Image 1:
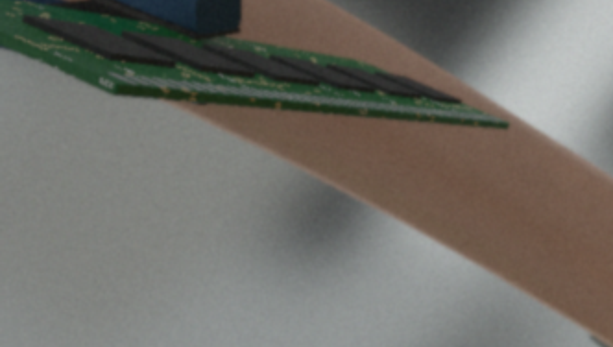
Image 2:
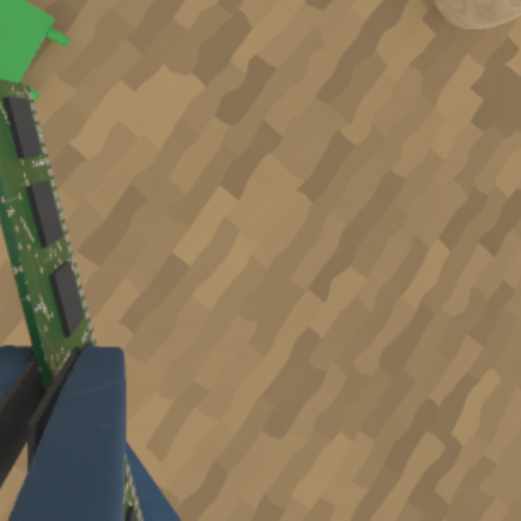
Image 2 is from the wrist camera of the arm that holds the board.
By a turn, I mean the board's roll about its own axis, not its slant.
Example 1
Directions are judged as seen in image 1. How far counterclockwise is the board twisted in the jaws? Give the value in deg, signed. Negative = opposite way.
-16
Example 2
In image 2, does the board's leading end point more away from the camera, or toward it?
away
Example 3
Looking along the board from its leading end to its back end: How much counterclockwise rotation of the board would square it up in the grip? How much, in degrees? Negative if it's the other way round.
+16
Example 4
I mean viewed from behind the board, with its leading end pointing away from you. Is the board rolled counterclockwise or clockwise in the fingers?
counterclockwise
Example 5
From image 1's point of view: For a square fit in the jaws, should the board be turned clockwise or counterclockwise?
counterclockwise
